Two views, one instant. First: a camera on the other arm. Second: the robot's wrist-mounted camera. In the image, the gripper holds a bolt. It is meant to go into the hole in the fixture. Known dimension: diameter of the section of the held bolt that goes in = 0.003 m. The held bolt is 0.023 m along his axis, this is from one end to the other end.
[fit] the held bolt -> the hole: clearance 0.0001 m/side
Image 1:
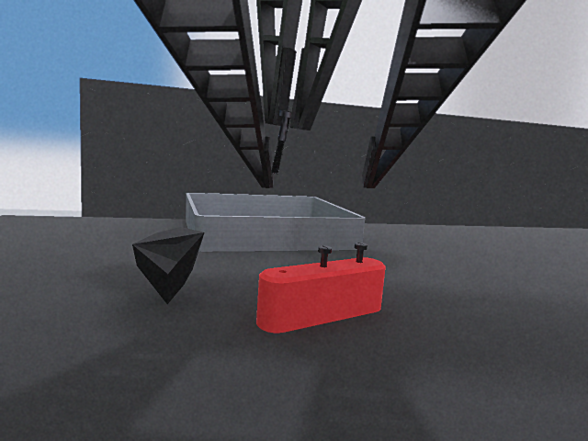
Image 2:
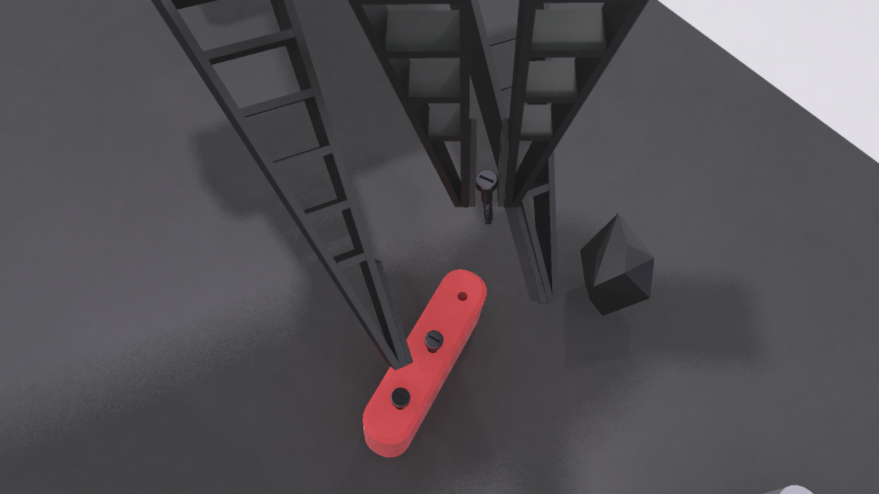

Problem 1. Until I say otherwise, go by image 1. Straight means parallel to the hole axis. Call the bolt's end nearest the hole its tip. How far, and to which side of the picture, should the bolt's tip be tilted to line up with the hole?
8° to the right
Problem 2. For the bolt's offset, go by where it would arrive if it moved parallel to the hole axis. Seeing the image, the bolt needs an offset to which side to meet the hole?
The right
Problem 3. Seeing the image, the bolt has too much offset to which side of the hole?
The left
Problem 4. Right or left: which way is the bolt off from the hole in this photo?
It's off to the left.
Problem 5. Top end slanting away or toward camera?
toward
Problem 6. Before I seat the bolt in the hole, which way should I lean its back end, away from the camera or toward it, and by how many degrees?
Away from the camera, by 2 degrees.
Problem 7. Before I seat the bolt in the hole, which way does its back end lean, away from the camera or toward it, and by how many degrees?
Toward the camera, by 2 degrees.
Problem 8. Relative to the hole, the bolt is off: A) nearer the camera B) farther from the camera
A
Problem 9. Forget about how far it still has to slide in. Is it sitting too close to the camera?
Yes
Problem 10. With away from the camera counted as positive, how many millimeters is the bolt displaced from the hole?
-4 mm
